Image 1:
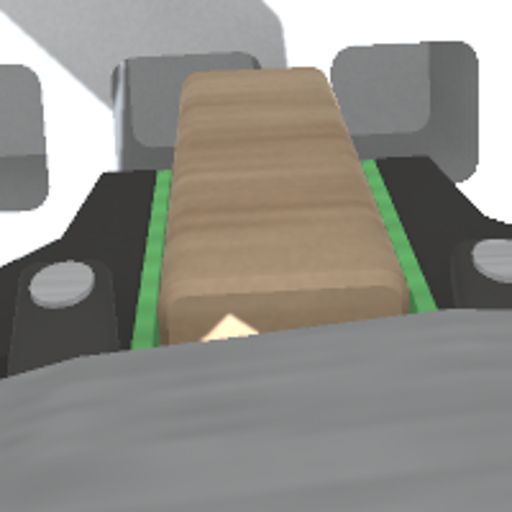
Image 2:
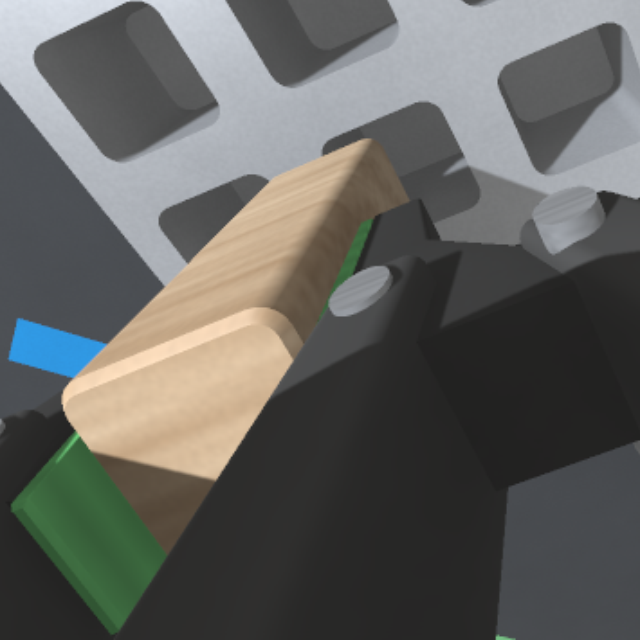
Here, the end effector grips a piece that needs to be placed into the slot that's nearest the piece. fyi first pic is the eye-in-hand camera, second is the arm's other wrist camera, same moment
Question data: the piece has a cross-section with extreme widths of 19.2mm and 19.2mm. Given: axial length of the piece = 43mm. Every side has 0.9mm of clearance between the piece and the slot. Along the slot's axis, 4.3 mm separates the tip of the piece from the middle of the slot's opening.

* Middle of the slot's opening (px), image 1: (189, 128)
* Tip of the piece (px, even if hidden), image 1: (256, 134)
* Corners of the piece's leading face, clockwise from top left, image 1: (187, 75), (321, 69), (322, 190), (194, 196)
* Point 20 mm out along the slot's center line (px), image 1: (187, 186)
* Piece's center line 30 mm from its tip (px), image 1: (274, 279)
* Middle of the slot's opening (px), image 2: (402, 174)
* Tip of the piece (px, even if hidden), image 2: (348, 209)
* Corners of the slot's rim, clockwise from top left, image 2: (313, 145), (434, 94), (487, 202), (374, 246)
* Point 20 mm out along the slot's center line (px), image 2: (389, 250)
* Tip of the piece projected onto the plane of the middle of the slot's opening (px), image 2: (353, 195)
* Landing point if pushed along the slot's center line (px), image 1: (254, 124)

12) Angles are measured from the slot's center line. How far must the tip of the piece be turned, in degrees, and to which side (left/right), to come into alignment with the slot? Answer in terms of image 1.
2 degrees, left

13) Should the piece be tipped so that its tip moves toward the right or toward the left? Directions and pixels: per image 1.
Its tip should move toward the left.

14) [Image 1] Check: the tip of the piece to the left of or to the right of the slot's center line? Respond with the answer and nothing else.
Right

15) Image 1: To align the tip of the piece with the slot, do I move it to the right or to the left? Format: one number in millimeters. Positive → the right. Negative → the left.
-9.0

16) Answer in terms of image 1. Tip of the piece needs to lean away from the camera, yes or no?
Yes

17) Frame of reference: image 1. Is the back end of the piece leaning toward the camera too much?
No

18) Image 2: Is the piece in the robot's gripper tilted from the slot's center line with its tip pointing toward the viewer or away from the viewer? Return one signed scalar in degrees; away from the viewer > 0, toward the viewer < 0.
7

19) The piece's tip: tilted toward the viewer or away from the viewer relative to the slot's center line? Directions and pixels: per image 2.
Away
